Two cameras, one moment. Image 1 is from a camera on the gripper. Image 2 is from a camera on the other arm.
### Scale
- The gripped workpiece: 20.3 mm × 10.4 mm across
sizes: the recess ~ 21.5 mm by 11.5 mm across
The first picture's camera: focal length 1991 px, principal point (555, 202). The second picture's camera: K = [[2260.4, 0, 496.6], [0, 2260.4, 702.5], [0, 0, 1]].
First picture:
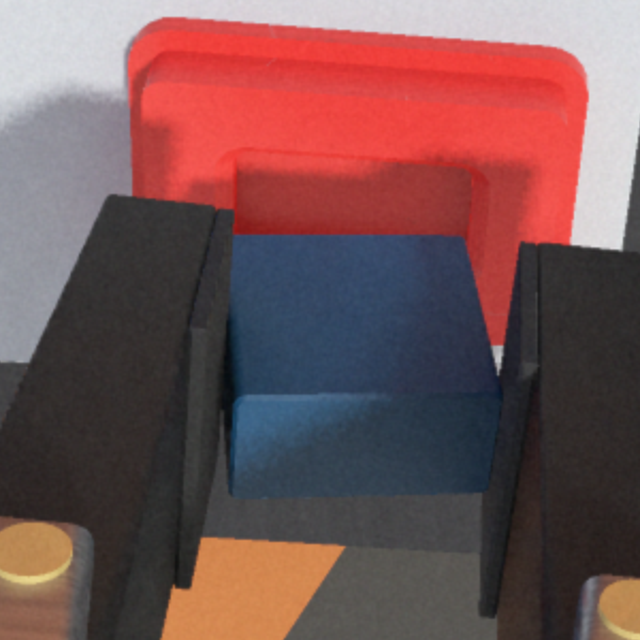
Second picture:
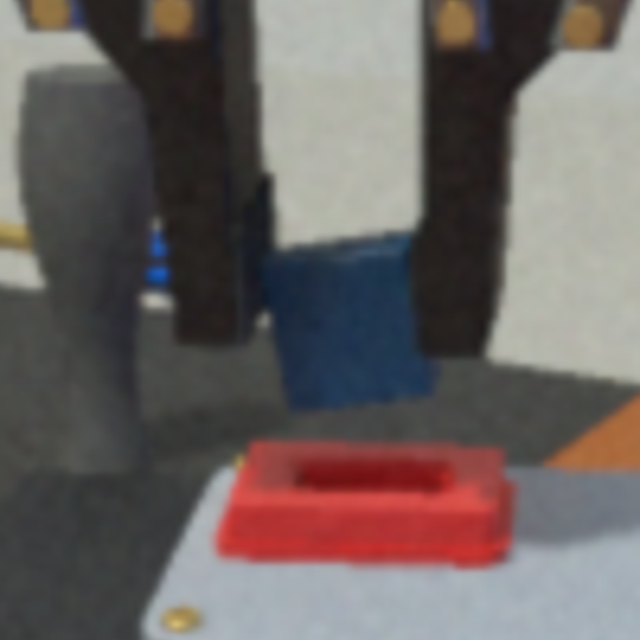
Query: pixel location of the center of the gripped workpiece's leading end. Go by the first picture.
(340, 282)
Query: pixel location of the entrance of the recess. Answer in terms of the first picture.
(351, 221)
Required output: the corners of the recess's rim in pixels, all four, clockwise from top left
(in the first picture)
(231, 160), (474, 178), (465, 279), (231, 262)
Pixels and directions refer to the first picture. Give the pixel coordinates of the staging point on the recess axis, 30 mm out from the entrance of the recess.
(322, 451)
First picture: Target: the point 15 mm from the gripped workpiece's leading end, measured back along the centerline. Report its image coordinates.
(359, 399)
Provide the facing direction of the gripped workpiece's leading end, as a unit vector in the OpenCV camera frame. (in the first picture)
[-0.18, -0.58, 0.80]
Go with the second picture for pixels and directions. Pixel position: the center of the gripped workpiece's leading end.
(365, 393)
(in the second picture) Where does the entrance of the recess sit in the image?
(369, 475)
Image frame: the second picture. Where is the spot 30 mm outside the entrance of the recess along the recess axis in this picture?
(366, 265)
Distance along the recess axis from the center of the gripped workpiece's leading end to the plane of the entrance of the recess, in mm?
13.0 mm
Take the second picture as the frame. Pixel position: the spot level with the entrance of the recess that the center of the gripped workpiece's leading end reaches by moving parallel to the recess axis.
(367, 482)
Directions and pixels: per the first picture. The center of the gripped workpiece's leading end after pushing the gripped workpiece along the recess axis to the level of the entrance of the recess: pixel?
(352, 191)
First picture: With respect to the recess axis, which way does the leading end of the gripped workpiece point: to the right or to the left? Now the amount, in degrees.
10° left
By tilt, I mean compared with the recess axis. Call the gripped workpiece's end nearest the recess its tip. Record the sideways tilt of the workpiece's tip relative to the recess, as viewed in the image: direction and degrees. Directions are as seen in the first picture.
Left, 10°
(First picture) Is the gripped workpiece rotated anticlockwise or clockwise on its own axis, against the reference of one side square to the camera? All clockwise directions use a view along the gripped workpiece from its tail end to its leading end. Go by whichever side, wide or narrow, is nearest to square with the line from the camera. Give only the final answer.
clockwise
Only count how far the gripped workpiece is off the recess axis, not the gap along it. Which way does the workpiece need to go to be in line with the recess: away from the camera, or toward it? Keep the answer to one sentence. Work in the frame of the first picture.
It needs to go away from the camera.
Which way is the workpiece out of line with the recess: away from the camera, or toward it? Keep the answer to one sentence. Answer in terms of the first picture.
It is out of line toward the camera.
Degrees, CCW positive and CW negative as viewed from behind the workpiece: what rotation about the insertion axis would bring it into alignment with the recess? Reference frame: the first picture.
3°
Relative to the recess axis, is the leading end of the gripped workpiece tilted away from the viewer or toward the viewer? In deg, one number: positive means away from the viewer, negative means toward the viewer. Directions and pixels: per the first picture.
2
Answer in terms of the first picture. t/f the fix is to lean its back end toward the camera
false
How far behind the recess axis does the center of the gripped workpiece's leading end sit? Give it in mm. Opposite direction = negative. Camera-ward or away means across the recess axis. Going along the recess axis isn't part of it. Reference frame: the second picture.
-3.3
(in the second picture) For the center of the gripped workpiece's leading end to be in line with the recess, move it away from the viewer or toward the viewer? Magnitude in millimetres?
3.3 mm away
